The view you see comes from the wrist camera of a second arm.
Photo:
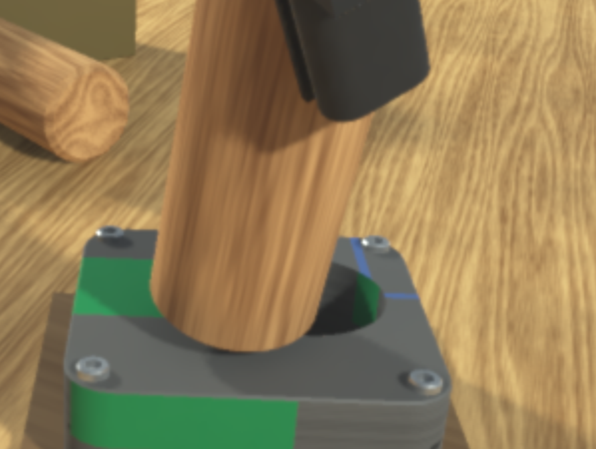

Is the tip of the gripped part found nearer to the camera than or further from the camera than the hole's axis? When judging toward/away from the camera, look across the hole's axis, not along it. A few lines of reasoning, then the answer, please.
Bottom at (231, 300), hole at (300, 293)
Gap along the axis ≈ 5.0 mm
Pushed straight in, it lands at (230, 324)
Its miss has a component of 37.0 px nearer to the camera
Scale that way ≈ 2.46 px/mm
Offset = 37.0 / 2.46 = 15.0 mm
=> nearer

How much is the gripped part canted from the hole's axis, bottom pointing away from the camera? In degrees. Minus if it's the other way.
12

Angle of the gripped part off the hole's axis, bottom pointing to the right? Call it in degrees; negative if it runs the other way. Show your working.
Bottom at (231, 300)
50 mm back along its center line: (284, 65)
If it were straight, that would be at (250, 36)
The difference has a component of 37.1 px to the right
At about 6.18 px/mm, that's 37.1 / 6.18 = 6.0 mm
Its upper end leans asin(6.0 / 50) = 7° that way, so its bottom points to the left
=> -7
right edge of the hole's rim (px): (386, 300)
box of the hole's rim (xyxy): [216, 256, 386, 335]
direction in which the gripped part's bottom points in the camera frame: [-0.11, 0.77, 0.63]
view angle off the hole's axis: 63°
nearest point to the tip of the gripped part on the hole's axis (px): (302, 270)
